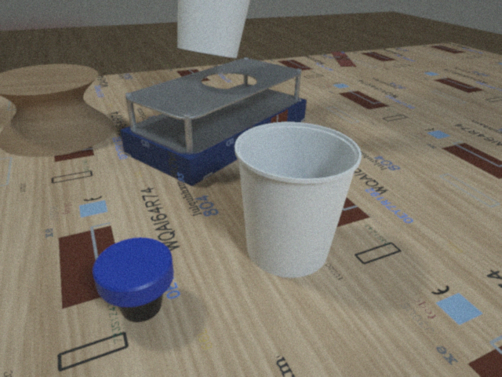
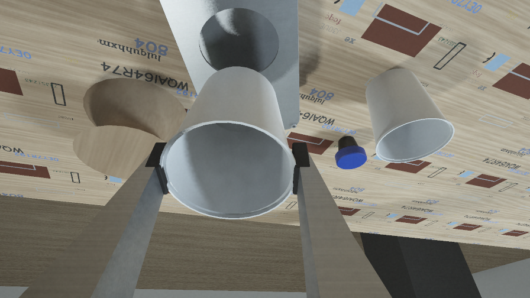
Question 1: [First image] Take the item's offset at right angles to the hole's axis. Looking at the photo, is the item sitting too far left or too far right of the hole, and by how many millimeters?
Too far left, 18.4 mm
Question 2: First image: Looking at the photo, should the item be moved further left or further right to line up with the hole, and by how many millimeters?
Further right, 18.4 mm
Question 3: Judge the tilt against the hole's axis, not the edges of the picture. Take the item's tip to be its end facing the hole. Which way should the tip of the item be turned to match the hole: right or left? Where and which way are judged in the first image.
Right
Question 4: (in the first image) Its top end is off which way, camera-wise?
Away from the camera.
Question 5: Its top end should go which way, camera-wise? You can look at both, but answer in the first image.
Toward the camera.
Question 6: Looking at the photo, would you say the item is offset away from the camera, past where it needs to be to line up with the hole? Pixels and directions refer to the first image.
No
